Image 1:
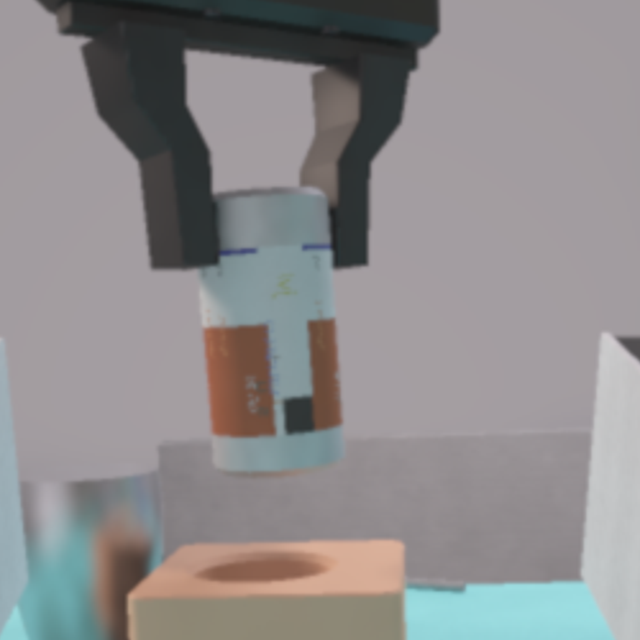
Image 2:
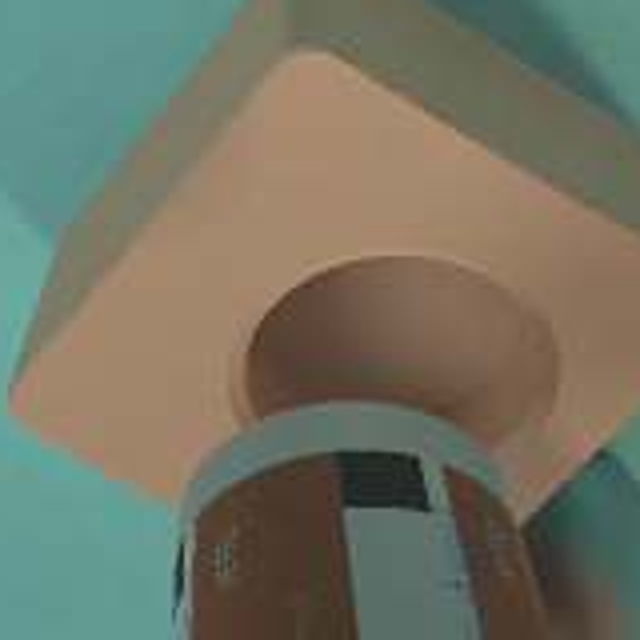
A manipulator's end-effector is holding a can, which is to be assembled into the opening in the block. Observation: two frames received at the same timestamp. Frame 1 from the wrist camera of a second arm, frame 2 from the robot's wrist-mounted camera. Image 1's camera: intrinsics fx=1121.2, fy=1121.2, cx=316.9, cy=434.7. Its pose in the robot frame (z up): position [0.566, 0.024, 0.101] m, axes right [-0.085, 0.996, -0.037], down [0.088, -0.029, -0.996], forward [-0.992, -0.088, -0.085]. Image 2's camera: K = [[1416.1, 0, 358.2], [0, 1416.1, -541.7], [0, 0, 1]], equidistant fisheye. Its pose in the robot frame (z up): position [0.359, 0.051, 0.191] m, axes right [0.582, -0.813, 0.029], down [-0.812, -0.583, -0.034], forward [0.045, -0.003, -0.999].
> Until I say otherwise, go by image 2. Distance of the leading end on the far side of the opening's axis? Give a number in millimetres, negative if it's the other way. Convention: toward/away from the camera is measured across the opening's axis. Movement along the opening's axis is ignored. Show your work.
Image 2: leading end at (343,514), opening at (394,384)
Image 1: leading end at (280,467), opening at (261,565)
Let g be the gap along the axis, d the offset away from image 2's camera, and s the offset to the right in image 2
s ≈ -6.7 mm
In image 2 it looks 14.3 mm out along the axis: 0.58 g + 0.81 d + 0.03 s = 14.3
In image 1 it looks 25.5 mm out along the axis: 0.98 g + 0.17 d - 0.1 s = 25.5
Solving: g = 25.4 mm, d = -0.3 mm
Answer: -0.3
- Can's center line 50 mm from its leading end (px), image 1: (265,277)
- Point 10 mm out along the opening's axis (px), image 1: (260,528)
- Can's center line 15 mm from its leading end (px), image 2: (354,603)
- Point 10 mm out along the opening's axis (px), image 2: (399,431)
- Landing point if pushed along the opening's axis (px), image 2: (339,385)
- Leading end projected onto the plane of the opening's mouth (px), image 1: (284,562)
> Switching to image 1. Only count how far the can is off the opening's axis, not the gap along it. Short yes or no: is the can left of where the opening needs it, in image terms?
No
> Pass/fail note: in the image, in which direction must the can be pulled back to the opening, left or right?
Left
